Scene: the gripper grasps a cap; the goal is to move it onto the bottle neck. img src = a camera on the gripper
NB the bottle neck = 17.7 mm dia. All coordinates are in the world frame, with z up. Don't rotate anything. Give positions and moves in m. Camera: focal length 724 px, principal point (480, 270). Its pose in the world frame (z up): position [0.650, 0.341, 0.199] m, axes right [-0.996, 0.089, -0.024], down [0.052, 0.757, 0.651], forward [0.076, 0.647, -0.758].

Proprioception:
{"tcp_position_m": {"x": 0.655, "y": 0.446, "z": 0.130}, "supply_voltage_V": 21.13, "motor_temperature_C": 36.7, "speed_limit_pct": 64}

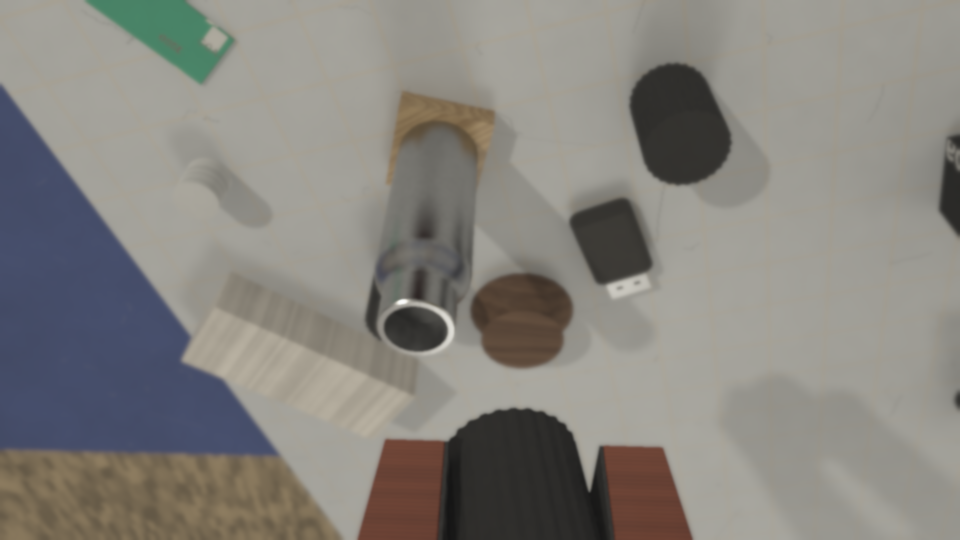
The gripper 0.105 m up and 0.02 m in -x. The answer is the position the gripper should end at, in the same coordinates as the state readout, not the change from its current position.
{"x": 0.635, "y": 0.446, "z": 0.235}
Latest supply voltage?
21.13 V
